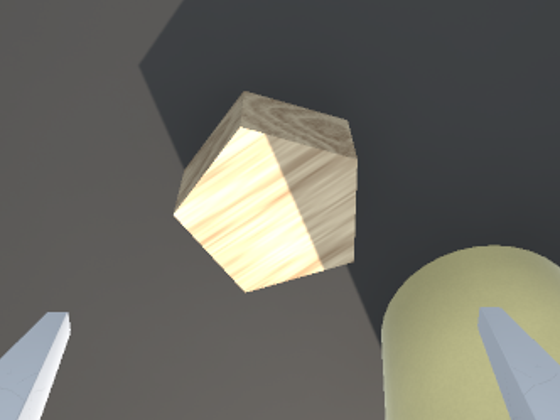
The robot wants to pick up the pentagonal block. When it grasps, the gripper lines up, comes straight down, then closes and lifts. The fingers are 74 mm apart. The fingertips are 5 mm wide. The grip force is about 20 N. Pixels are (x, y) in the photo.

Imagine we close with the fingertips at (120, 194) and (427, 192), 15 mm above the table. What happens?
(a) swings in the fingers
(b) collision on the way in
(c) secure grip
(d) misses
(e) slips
c
